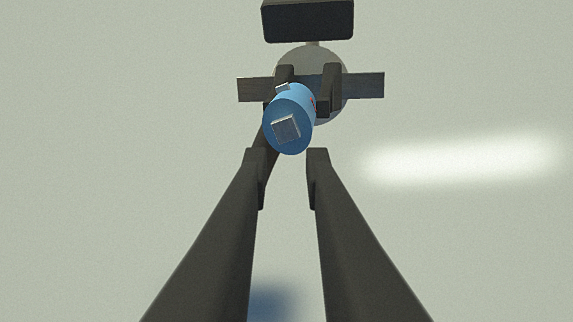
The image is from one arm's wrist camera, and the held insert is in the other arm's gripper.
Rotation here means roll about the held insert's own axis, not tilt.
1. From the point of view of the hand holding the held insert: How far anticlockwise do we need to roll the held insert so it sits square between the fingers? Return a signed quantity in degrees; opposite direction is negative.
+19
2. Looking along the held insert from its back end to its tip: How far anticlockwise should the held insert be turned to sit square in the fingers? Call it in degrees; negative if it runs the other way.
+19
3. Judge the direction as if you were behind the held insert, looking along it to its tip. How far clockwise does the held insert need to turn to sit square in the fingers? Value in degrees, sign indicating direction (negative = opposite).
-19
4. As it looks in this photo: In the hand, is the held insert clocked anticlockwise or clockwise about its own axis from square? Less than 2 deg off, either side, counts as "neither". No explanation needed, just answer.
Anticlockwise
